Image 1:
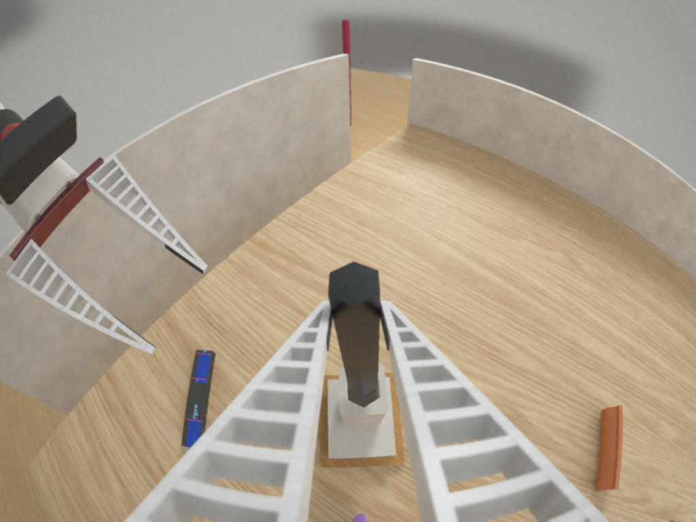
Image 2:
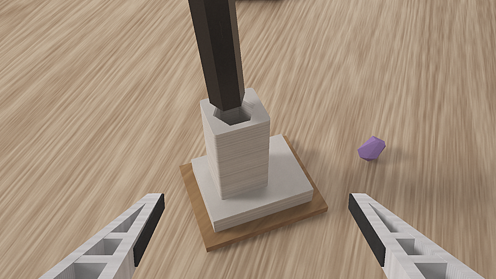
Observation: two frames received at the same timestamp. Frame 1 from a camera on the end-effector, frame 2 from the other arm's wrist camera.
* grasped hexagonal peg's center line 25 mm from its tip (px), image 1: [361, 367]
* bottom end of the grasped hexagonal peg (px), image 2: [227, 97]
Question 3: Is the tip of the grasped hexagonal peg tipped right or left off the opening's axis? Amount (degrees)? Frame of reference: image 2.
4 deg right
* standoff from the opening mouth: 11.9 mm
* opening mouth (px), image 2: [234, 110]
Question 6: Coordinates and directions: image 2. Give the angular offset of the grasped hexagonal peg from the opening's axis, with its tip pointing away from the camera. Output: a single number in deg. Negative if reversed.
4
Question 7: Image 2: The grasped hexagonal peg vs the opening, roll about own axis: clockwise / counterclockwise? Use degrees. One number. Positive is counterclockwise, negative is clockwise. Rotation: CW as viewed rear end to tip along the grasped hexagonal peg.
-2
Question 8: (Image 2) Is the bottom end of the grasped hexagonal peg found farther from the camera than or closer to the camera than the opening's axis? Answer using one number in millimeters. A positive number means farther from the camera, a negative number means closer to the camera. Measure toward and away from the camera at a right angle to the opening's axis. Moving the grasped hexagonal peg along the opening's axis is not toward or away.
-1.0
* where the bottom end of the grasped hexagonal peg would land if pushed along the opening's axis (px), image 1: [362, 384]
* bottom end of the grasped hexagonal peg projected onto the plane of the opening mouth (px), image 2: [228, 111]
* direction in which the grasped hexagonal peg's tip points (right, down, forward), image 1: [0.07, 0.69, 0.72]
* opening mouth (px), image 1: [362, 390]
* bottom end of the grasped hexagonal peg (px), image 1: [363, 380]
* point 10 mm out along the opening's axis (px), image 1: [363, 386]
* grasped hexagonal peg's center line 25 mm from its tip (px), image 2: [222, 68]
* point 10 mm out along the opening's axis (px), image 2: [233, 98]
